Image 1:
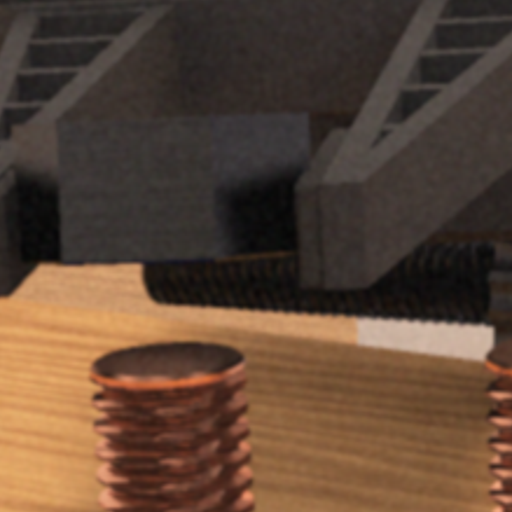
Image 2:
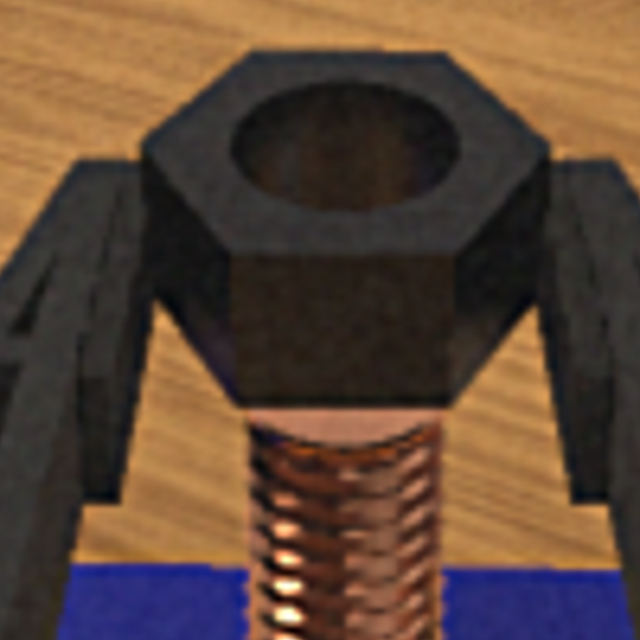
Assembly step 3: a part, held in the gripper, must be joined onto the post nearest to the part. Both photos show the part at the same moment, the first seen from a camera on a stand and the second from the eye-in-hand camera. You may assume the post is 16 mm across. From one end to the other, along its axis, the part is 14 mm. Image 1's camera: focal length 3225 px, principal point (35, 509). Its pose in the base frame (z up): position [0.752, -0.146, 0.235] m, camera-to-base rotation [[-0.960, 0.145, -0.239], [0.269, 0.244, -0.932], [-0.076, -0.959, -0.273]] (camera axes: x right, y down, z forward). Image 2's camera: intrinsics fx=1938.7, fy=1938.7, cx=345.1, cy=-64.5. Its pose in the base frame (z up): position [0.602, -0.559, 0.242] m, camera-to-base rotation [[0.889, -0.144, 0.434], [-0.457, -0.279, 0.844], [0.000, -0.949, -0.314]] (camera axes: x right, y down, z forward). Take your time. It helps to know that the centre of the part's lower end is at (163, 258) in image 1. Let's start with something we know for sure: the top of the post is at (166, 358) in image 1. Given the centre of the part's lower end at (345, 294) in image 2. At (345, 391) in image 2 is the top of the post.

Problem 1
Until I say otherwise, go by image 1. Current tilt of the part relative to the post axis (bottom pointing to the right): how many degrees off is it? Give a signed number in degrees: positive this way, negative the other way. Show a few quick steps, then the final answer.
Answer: Bottom at (163, 258)
10 mm back along its center line: (159, 156)
If it were straight, that would be at (157, 157)
The difference has a component of 2.9 px to the right
At about 10.23 px/mm, that's 2.9 / 10.23 = 0.3 mm
Its top leans asin(0.3 / 10) = 2° that way, so its bottom points to the left
Answer: -2

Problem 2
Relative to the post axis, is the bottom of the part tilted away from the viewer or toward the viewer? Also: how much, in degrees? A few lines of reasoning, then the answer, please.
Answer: Bottom at (163, 258)
10 mm back along its center line: (159, 156)
If it were straight, that would be at (157, 157)
The difference has a component of 2.9 px away from the viewer
At about 1.75 px/mm, that's 2.9 / 1.75 = 1.7 mm
Its top leans asin(1.7 / 10) = 10° that way, so its bottom points toward the viewer
Answer: 10° toward

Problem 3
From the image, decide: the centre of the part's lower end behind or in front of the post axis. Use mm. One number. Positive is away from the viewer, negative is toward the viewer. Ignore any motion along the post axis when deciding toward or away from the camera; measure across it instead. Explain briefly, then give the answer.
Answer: Image 1: bottom at (163, 258), post at (166, 358)
Image 2: bottom at (345, 294), post at (345, 391)
Let g be the gap along the axis, d the offset away from image 1's camera, and s the offset to the right in image 1
s ≈ 0.4 mm
In image 1 it looks 9.9 mm out along the axis: 0.97 g + 0.23 d = 9.9
In image 2 it looks 7.0 mm out along the axis: 0.85 g - 0.51 d - 0.09 s = 7.0
Solving: g = 9.7 mm, d = 2.3 mm
Answer: 2.3
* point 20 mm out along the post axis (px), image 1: (153, 158)
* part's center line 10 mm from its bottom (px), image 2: (345, 184)
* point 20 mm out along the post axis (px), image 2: (345, 155)
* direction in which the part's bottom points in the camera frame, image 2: [0.00, 0.88, 0.47]
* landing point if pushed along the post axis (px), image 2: (345, 407)
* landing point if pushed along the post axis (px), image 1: (170, 353)
